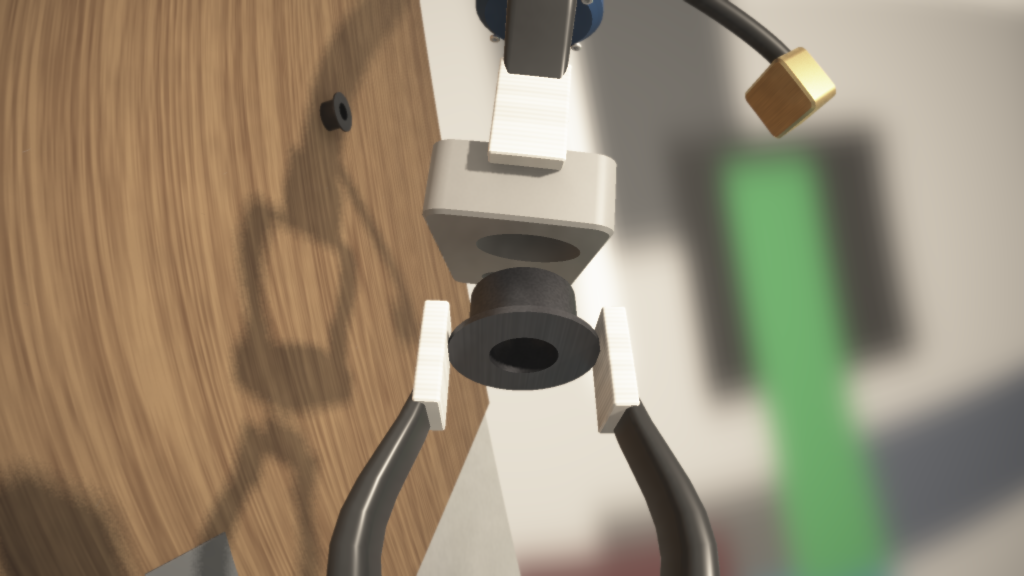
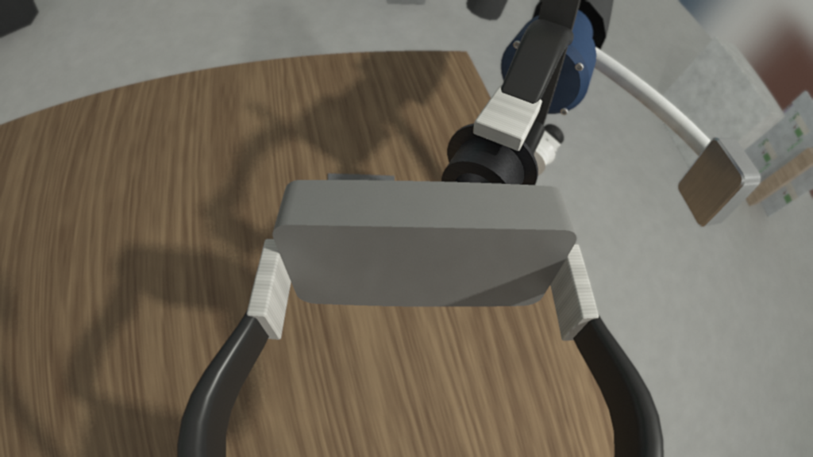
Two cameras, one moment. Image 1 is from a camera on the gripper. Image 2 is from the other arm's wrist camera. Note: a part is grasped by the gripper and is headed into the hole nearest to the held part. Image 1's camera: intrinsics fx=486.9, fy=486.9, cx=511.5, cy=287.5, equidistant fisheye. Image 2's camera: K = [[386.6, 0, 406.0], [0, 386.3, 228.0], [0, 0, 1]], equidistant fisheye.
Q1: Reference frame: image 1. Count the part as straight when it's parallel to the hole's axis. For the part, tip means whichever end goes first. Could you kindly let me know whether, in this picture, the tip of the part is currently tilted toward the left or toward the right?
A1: The tip is tilted toward the left.
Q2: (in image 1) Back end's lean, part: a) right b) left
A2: a
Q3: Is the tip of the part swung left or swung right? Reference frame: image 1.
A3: It's swung left.
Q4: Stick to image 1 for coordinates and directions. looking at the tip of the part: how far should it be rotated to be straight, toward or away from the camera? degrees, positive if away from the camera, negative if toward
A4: -29°
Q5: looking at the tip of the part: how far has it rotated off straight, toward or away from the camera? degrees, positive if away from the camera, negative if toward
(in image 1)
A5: +29°
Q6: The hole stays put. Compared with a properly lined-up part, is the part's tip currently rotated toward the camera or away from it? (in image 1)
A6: The tip is rotated 29° away from the camera.
